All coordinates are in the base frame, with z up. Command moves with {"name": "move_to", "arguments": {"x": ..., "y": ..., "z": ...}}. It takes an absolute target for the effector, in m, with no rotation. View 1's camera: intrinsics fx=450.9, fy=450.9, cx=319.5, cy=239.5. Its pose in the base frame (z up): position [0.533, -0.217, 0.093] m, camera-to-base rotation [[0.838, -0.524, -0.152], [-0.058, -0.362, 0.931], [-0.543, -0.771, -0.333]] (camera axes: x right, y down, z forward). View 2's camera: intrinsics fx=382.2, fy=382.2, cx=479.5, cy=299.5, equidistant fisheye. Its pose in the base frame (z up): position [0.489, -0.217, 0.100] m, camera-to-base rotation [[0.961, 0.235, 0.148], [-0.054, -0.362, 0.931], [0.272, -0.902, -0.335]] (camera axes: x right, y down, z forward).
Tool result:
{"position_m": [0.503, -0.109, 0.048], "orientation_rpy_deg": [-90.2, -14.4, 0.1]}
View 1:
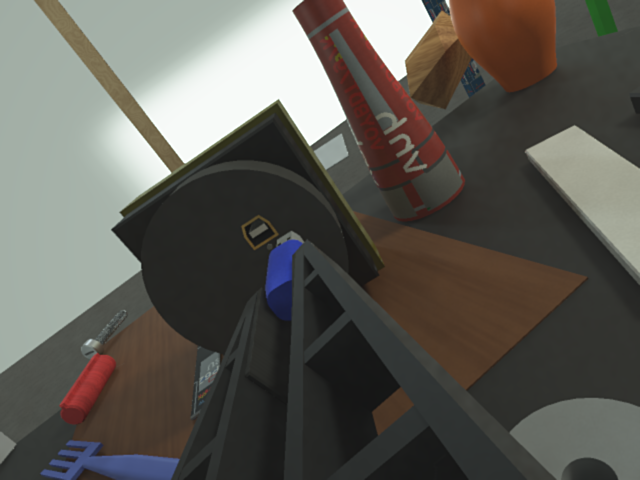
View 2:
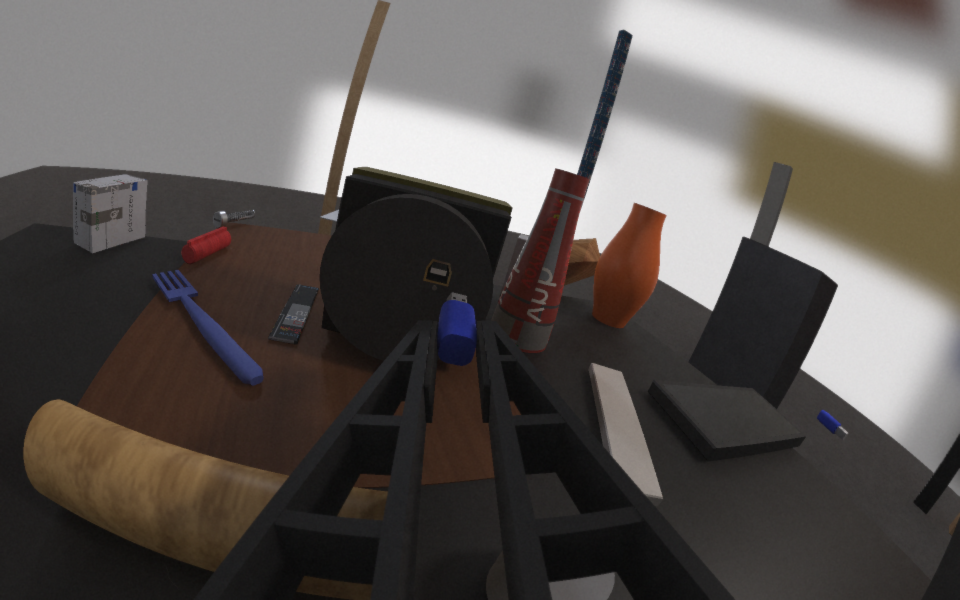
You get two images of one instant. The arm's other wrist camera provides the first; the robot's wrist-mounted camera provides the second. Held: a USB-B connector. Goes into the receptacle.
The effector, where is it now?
[0.503, -0.109, 0.048]

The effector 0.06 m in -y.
{"name": "move_to", "arguments": {"x": 0.503, "y": -0.169, "z": 0.048}}

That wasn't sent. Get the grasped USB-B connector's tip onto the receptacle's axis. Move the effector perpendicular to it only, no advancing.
{"name": "move_to", "arguments": {"x": 0.494, "y": -0.109, "z": 0.054}}
